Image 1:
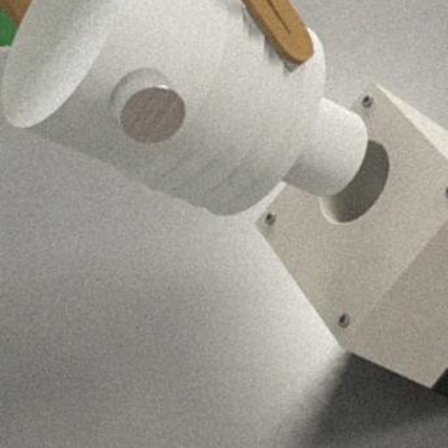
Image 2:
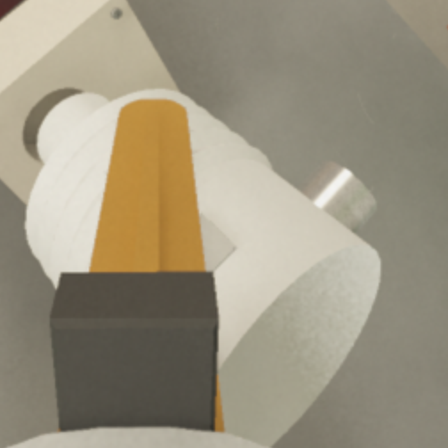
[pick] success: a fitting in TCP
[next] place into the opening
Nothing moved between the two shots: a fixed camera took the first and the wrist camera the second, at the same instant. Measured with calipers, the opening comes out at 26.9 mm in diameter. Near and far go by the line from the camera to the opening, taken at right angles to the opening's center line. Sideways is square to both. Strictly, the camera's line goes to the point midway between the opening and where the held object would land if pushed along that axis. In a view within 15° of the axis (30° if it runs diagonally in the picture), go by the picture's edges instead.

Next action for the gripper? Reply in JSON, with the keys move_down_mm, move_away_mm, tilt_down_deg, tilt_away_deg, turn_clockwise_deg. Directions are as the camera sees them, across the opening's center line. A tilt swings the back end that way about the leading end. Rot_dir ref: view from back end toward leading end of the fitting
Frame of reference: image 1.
{"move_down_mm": 4.0, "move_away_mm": 2.4, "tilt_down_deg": -5, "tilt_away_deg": -5, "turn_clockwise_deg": 0}
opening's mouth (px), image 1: (353, 181)
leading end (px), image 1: (338, 155)
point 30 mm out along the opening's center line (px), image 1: (282, 139)
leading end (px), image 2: (75, 129)
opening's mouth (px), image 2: (62, 126)
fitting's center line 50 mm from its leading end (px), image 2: (172, 233)
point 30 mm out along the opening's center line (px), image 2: (109, 168)
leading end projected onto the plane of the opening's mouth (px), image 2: (58, 115)
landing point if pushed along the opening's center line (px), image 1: (365, 172)
